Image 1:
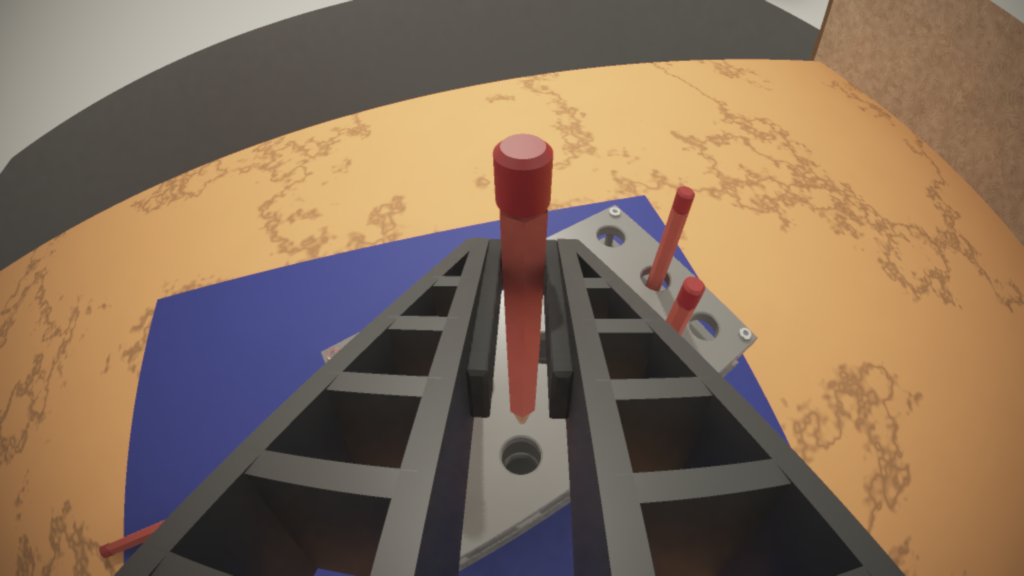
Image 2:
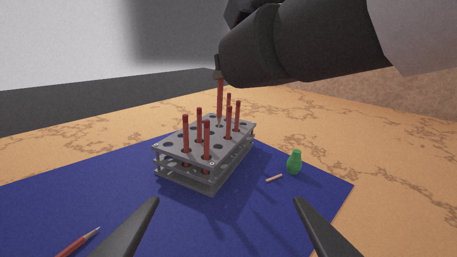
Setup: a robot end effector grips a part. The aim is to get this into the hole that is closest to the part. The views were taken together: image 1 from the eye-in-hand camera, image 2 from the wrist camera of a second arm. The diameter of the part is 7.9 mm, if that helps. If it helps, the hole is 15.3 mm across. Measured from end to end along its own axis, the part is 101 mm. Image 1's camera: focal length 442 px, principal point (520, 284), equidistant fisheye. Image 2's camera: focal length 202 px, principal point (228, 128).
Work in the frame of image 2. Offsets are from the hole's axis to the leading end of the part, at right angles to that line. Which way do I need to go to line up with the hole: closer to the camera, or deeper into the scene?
Closer to the camera.

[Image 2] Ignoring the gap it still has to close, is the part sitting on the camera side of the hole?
No

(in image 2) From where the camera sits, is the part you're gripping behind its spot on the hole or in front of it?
Behind
